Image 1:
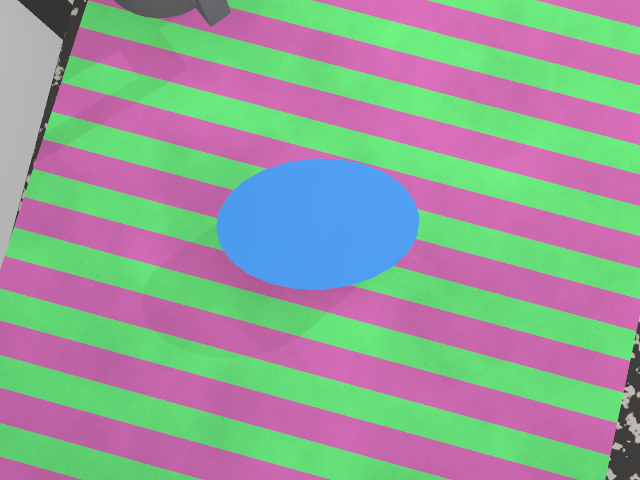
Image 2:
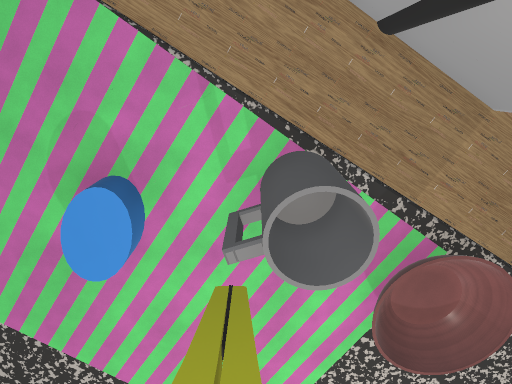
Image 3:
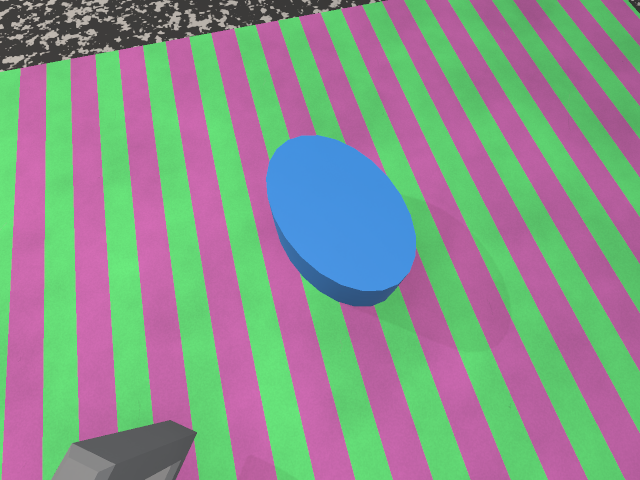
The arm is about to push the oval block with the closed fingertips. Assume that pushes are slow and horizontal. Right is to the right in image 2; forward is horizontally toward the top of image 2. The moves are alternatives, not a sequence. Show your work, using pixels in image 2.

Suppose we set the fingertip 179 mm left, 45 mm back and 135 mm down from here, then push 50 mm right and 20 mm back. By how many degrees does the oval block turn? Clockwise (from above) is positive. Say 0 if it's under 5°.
Center of mass: [105, 228]
Path: [38, 237] to [99, 258]
Looking along the push, its line passes 31 mm right of the center of mass.
Pushing on the right turns it counterclockwise.
Answer: -30

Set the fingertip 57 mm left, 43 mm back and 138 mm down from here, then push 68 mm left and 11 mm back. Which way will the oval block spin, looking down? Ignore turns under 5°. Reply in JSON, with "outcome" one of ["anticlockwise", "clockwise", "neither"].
Center of mass: [105, 228]
Path: [178, 233] to [103, 245]
Looking along the push, its line passes 17 mm left of the center of mass.
Pushing on the left turns it clockwise.
Answer: {"outcome": "clockwise"}

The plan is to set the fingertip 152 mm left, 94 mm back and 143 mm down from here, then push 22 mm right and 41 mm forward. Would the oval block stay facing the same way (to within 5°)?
Center of mass: [105, 228]
Path: [83, 280] to [99, 242]
Looking along the push, its line passes 1 mm left of the center of mass.
That leaves almost no lever to turn it.
Answer: Yes

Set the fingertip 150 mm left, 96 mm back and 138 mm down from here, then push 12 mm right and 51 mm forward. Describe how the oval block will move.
Center of mass: [105, 228]
Path: [83, 285] to [86, 236]
Looking along the push, its line passes 17 mm left of the center of mass.
Pushing on the left turns it clockwise.
Answer: It slides, and turns clockwise by about 10° (seen from above).

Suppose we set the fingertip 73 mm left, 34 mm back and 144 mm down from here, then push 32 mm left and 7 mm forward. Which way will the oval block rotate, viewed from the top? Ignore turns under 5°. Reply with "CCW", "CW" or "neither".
Center of mass: [105, 228]
Path: [161, 221] to [123, 214]
Looking along the push, its line passes 12 mm right of the center of mass.
Pushing on the right turns it counterclockwise.
Answer: CCW

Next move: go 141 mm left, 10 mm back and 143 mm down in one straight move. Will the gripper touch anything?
Path of the gripper's tip: [231, 290] to [79, 196]
Height above the table: 151 mm to 8 mm
After 168 mm, a finger hits the oval block at [93, 208].
Answer: Yes.
